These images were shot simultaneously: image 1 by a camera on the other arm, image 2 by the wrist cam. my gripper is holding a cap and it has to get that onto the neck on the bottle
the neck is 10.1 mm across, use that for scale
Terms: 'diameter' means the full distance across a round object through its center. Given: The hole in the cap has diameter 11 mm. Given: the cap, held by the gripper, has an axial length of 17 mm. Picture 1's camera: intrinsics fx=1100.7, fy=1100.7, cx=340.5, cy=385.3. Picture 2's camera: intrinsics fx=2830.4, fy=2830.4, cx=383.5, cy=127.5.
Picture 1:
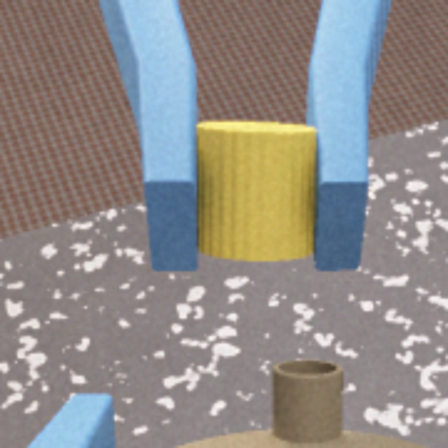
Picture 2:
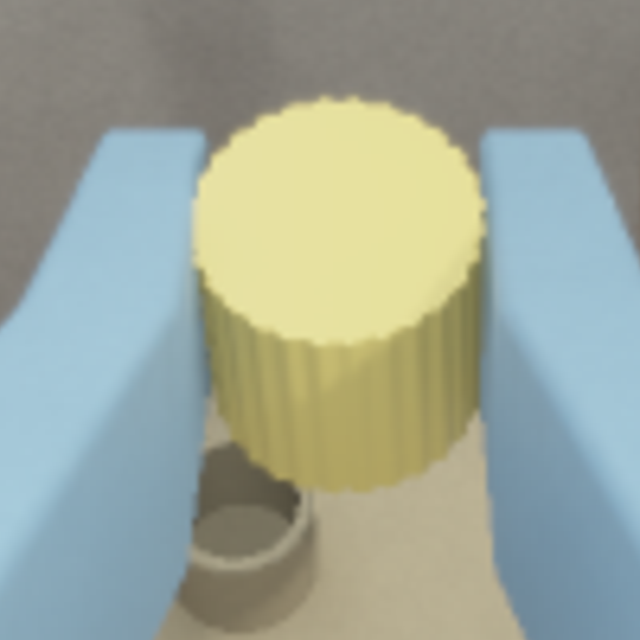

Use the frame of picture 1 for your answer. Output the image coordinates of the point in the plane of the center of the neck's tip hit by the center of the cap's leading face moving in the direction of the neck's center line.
(254, 368)

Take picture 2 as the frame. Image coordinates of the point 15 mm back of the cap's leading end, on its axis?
(338, 234)

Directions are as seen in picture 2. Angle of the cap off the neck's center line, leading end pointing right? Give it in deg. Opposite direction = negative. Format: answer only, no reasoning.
1

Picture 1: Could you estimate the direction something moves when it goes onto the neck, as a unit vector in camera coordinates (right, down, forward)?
[-0.02, 0.97, 0.26]

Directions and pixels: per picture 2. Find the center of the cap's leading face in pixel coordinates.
(348, 374)

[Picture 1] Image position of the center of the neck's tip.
(307, 367)

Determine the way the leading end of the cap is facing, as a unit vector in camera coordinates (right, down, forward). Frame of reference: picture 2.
[0.03, 0.58, 0.81]

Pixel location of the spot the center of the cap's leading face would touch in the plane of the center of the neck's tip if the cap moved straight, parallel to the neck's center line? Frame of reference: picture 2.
(353, 498)

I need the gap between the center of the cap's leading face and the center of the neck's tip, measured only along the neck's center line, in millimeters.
16.8 mm

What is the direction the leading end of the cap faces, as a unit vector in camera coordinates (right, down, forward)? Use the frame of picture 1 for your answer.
[-0.05, 0.95, 0.30]

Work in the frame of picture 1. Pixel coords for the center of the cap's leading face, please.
(254, 249)

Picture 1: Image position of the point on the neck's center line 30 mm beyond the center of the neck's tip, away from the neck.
(310, 153)

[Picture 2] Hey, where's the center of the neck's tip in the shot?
(235, 500)

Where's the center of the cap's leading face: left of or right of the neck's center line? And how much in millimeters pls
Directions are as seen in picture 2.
Right, 7.6 mm

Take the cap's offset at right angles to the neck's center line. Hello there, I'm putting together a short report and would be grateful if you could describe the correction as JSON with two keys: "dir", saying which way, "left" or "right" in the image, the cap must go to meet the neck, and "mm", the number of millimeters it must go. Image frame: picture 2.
{"dir": "left", "mm": 7.6}

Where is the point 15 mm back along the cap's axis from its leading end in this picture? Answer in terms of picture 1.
(257, 139)
